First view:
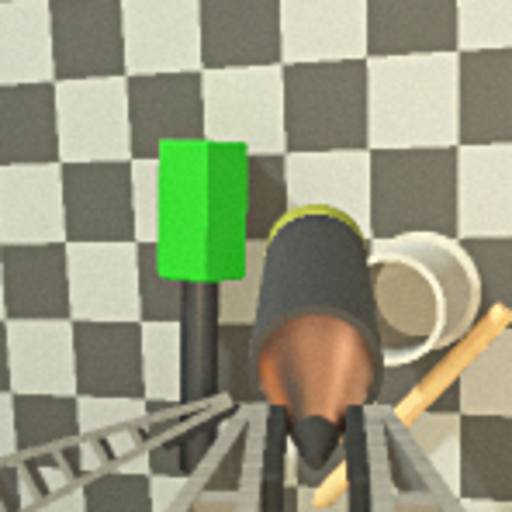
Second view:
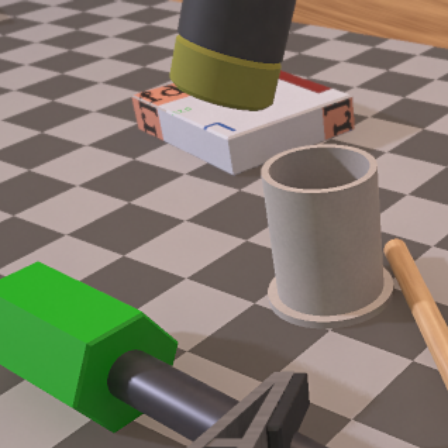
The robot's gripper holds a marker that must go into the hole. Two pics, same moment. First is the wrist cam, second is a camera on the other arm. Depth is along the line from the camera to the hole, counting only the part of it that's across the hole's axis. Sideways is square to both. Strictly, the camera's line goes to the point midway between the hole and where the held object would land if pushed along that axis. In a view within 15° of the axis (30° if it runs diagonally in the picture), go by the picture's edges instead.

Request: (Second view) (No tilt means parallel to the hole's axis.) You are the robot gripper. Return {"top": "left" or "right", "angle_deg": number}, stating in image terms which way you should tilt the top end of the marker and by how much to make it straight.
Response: {"top": "left", "angle_deg": 20}
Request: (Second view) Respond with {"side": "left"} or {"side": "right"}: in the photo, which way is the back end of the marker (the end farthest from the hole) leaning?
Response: {"side": "right"}
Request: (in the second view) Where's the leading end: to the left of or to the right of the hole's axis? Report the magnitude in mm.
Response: 15.9 mm left
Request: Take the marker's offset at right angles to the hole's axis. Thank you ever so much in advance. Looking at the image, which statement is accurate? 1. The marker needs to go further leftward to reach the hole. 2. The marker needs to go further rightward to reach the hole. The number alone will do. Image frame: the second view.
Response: 2
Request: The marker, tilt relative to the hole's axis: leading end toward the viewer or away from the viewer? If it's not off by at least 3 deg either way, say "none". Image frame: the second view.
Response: toward
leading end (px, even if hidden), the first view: [316, 251]
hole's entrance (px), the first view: [389, 309]
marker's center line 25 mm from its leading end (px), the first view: [316, 292]
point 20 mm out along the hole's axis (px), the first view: [361, 325]
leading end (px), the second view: [221, 94]
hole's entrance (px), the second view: [319, 167]
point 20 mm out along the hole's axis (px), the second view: [309, 60]
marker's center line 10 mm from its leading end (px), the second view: [232, 37]
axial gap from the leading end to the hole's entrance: 14.8 mm
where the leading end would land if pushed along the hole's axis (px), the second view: [233, 171]
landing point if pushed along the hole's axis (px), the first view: [339, 244]
